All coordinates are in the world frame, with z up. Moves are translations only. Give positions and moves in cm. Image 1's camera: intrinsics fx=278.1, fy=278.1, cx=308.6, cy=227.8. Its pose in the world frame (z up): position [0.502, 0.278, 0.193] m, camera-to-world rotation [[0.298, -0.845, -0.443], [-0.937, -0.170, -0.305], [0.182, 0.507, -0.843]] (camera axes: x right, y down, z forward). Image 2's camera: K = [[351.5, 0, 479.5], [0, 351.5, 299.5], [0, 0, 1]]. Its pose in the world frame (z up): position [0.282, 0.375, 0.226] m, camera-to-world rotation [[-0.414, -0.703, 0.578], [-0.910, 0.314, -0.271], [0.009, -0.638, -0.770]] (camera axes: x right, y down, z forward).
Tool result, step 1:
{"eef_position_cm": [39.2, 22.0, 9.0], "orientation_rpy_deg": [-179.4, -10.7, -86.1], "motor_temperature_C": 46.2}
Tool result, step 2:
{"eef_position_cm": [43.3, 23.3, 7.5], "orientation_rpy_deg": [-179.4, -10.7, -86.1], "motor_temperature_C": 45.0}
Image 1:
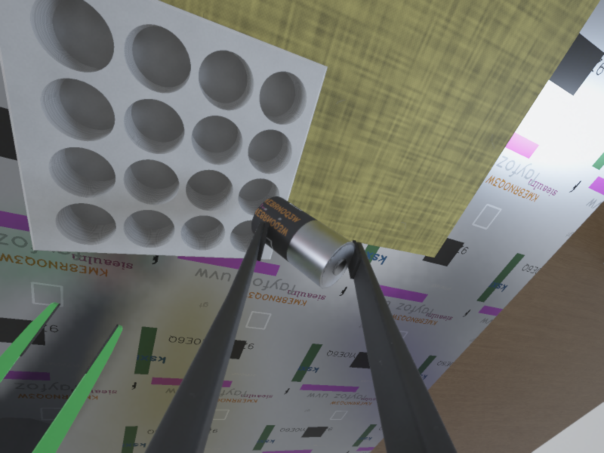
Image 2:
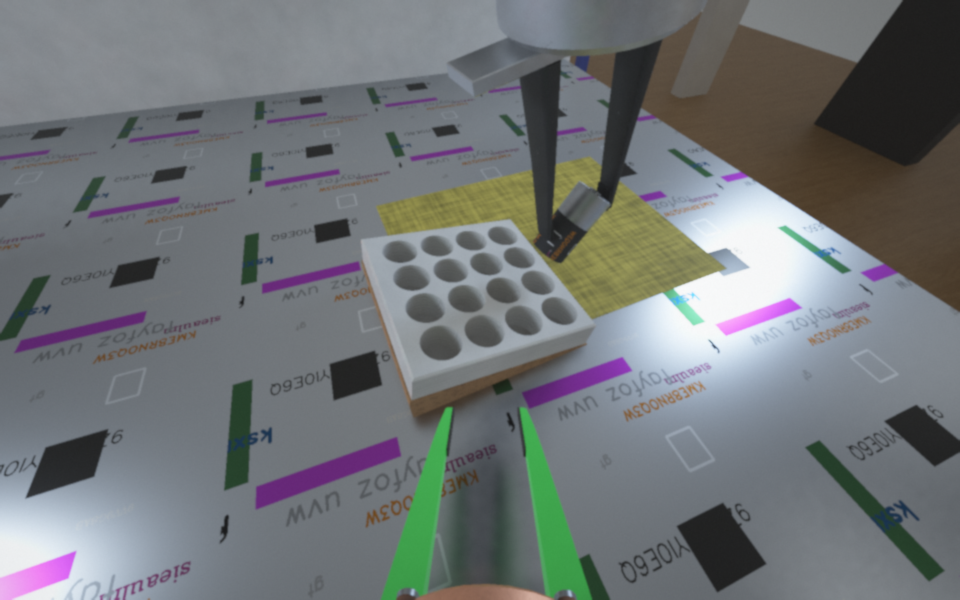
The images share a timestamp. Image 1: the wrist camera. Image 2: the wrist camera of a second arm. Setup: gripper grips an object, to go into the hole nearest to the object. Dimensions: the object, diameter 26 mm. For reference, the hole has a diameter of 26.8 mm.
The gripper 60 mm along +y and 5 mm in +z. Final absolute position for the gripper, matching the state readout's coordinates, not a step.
[43.3, 29.3, 8.0]
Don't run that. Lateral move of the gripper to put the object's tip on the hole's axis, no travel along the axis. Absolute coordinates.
[43.1, 23.3, 7.5]
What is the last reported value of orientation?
[-179.4, -10.7, -86.1]
